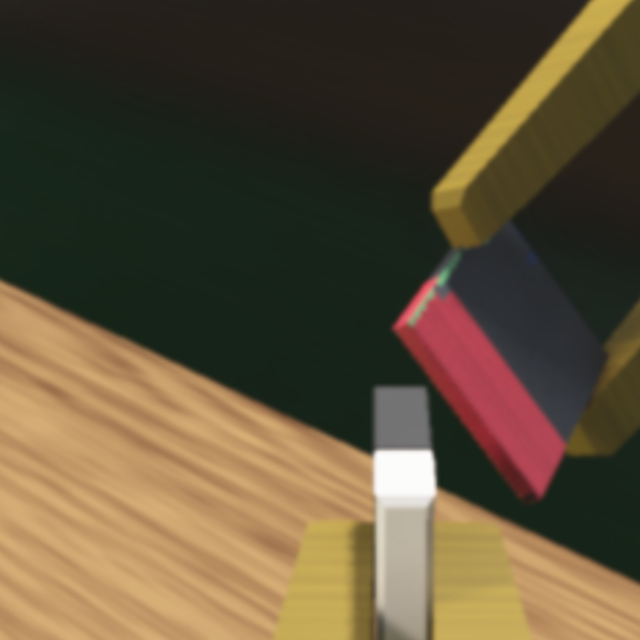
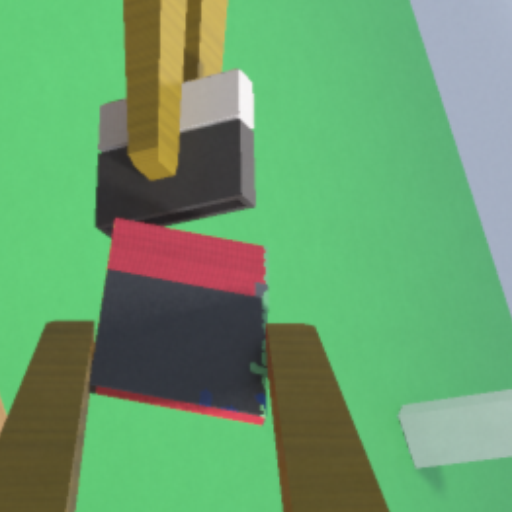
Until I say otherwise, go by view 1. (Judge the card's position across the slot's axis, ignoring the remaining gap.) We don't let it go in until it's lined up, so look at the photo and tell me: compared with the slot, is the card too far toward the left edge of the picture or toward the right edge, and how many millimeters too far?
Toward the right edge, 7.9 mm
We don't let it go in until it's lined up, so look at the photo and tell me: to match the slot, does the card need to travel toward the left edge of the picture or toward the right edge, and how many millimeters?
Toward the left edge, 7.9 mm
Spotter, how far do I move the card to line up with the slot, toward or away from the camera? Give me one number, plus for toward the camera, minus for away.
-6.4 mm
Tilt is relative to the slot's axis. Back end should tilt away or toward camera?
away
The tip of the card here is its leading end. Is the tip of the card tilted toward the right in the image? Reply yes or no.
no
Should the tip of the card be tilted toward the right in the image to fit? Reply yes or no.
yes
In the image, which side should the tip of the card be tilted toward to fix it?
Right
